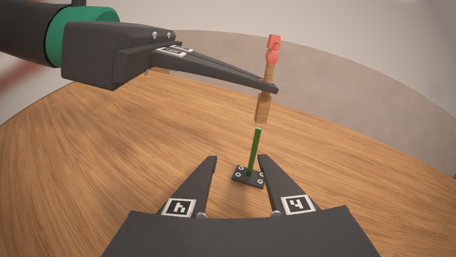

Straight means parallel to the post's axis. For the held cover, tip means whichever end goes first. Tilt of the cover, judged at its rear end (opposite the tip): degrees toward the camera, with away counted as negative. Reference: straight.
-5°
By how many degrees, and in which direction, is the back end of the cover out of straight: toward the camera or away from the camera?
5°, away from the camera
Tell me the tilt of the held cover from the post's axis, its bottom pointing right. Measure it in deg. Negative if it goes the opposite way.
0
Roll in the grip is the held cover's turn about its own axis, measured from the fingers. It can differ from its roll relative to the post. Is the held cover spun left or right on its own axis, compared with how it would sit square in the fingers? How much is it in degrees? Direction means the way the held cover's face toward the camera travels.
Hard to tell from this view: probably between 18° left and 19° right. I'd look again from closer, or from another side.
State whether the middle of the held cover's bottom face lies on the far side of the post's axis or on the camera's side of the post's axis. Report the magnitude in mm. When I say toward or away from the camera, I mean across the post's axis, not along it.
Far side, 2 mm
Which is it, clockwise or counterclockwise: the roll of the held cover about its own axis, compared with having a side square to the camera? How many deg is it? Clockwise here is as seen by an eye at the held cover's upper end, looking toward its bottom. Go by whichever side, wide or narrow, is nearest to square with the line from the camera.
Unclear from this view: probably between 11° counterclockwise and 49° counterclockwise. A closer look or another angle would help.
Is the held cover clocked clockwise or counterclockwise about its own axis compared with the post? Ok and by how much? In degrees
Can't tell exactly from this view: probably between 7° counterclockwise and 44° counterclockwise. A closer look or another angle would help.
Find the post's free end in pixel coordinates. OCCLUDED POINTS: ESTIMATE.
[258, 128]
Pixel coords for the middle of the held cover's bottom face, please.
[260, 121]
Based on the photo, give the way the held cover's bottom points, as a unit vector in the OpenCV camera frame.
[-0.09, 0.86, 0.51]
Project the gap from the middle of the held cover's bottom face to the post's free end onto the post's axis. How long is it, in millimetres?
5 mm
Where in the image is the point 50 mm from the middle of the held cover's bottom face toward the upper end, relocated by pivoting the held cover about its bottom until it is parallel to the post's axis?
[270, 63]
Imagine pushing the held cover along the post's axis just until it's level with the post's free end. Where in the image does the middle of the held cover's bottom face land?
[259, 127]
